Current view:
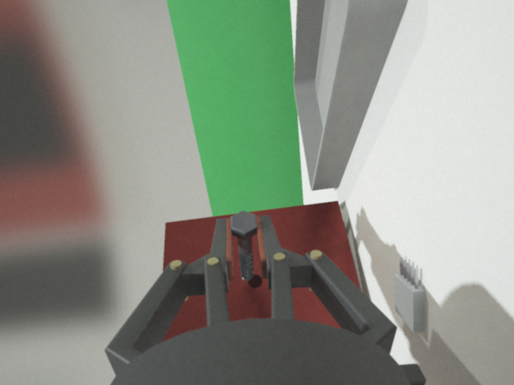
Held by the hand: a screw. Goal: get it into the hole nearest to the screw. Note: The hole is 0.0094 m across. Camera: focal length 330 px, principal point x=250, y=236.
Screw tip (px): x=247, y=275
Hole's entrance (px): x=255, y=281
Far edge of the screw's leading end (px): x=245, y=270
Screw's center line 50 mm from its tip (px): x=244, y=227
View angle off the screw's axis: 28.3 deg
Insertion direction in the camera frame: [0.11, 0.47, 0.87]
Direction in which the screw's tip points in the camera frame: [0.03, 0.57, 0.82]
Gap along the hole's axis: 11.7 mm
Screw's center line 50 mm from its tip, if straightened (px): x=234, y=237
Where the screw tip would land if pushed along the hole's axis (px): x=249, y=281

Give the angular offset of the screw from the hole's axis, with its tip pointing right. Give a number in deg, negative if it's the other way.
-6.6

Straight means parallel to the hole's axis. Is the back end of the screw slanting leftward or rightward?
It slants rightward.

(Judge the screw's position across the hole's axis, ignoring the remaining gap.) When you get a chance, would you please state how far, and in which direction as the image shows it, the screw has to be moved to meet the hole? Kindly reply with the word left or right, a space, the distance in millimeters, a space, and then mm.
right 3.6 mm

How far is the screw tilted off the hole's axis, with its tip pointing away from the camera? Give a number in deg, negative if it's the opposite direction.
-4.9

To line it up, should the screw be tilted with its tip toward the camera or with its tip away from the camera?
Tilt it 4.9° with its tip away from the camera.
